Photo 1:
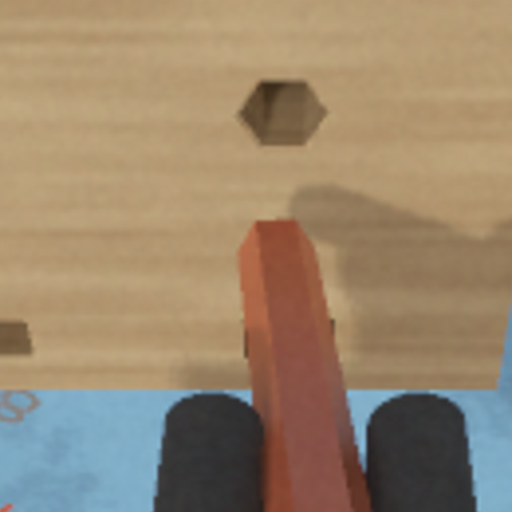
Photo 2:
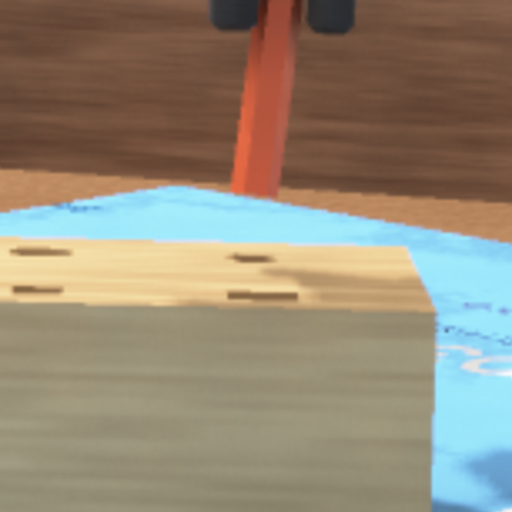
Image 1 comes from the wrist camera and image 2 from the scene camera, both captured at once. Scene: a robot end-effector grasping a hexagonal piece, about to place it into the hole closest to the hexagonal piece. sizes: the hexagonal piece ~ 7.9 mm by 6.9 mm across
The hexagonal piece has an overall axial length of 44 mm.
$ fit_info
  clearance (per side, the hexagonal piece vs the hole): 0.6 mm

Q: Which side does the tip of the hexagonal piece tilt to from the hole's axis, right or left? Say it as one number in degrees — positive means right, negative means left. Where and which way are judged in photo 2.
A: -5.8
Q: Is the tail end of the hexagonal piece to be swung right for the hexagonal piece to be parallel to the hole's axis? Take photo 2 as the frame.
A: no
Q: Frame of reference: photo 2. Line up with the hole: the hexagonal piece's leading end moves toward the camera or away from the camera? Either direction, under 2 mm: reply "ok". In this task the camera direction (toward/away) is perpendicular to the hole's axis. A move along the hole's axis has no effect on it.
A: away
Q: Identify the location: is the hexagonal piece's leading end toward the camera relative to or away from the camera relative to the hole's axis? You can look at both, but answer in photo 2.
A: toward
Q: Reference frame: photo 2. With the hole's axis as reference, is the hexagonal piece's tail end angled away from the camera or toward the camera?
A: away
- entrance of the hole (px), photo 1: (283,116)
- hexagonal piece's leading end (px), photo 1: (276,249)
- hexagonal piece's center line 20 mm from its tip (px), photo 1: (294,365)
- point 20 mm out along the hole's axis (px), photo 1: (278,238)
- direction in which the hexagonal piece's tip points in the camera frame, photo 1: [-0.11, -0.55, 0.83]
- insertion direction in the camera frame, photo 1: [0.00, -0.69, 0.73]
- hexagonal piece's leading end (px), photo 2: (254,195)
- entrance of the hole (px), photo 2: (253,257)
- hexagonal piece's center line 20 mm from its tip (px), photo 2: (269,77)
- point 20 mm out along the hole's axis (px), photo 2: (257,141)
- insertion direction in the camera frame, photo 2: [-0.02, 1.00, 0.09]
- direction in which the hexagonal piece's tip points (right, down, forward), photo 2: [-0.13, 0.99, -0.08]
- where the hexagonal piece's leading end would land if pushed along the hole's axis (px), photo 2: (252,266)
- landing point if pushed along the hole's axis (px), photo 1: (278,177)
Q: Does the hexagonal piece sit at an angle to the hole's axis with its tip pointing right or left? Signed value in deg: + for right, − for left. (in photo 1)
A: -5.8
